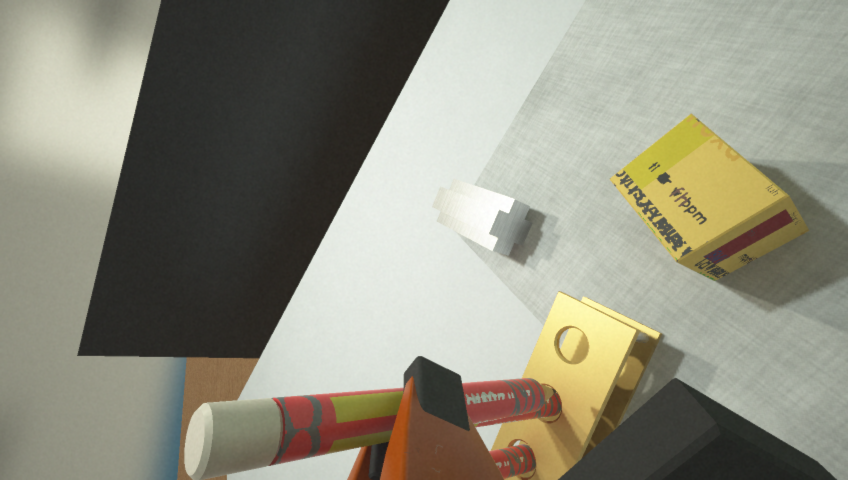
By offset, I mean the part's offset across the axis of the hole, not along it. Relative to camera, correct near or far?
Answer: Far
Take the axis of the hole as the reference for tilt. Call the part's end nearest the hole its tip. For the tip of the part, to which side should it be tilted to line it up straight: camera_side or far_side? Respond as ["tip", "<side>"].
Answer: ["tip", "camera_side"]
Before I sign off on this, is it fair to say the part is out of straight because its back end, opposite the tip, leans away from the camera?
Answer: No
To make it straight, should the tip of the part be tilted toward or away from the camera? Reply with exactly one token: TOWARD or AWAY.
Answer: TOWARD
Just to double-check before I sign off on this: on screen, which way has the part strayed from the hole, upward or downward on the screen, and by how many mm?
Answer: Downward, 20.6 mm
